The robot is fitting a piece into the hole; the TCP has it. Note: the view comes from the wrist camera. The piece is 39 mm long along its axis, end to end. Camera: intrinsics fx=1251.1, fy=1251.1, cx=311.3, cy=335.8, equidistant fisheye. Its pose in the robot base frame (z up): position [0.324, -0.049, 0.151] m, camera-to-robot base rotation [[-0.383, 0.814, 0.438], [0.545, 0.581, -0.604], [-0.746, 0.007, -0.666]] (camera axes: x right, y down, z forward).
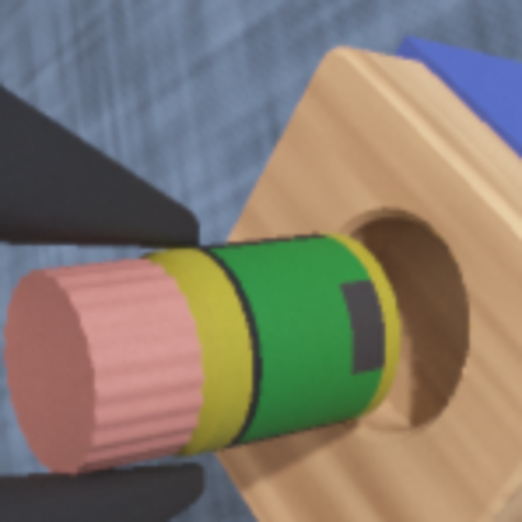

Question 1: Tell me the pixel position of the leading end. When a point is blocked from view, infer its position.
(349, 324)
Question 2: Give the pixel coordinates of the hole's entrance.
(381, 325)
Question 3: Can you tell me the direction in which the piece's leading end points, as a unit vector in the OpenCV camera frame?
[0.79, -0.13, 0.60]
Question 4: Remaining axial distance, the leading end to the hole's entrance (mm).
3 mm
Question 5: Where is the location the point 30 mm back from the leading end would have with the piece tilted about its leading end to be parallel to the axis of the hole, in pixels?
(136, 325)
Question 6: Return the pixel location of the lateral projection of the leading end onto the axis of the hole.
(365, 325)
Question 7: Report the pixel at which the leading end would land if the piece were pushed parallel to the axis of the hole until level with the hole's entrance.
(365, 324)
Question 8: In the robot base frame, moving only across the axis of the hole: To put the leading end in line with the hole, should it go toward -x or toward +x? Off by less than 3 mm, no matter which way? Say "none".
none
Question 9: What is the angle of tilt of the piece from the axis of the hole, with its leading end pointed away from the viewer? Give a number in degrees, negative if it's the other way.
-4.2
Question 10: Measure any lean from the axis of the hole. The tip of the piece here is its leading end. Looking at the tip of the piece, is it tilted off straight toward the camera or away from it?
Toward
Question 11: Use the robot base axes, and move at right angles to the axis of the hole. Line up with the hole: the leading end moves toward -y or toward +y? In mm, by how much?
+y, 2 mm
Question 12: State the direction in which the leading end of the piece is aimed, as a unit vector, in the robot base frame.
[-0.14, -0.01, -0.99]
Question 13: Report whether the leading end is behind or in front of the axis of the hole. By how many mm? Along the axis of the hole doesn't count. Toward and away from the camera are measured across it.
behind, 3 mm
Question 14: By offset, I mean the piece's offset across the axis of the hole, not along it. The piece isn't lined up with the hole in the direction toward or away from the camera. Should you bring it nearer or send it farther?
Nearer
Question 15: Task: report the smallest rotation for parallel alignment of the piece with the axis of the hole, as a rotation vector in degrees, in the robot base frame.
[1, -8, 0]
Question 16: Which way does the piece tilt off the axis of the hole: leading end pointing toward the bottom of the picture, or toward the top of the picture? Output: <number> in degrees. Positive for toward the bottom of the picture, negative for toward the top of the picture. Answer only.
-7.1
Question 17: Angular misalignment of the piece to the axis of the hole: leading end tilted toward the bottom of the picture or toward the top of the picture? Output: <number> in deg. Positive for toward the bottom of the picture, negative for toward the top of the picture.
-7.1
